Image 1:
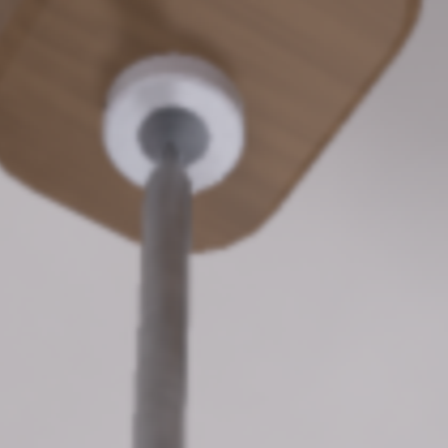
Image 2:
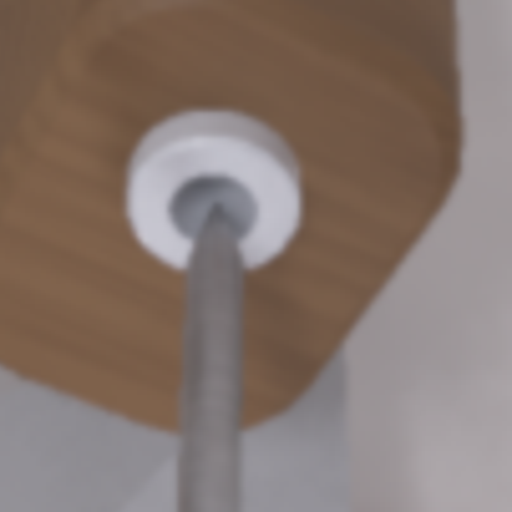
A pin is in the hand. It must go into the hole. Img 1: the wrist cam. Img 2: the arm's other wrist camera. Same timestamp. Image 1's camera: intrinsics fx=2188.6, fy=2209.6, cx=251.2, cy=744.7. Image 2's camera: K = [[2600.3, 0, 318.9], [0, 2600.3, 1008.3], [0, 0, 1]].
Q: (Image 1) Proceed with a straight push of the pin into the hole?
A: Yes. It's lined up and straight, so slide it straight in.
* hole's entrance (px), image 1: (173, 137)
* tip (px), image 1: (170, 144)
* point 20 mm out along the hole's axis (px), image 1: (167, 292)
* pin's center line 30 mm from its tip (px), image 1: (160, 385)
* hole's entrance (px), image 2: (213, 211)
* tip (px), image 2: (217, 205)
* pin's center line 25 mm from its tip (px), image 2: (209, 471)
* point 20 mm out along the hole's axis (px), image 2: (207, 419)
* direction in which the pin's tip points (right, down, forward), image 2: [0.00, -0.84, 0.55]
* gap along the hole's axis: 0.2 mm
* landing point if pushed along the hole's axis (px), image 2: (217, 203)
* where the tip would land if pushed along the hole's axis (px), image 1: (170, 143)
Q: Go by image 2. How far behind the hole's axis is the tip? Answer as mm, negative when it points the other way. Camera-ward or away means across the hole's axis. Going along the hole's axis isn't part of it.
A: -0.6
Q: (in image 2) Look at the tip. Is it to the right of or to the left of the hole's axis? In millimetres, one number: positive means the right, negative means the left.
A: 0.2
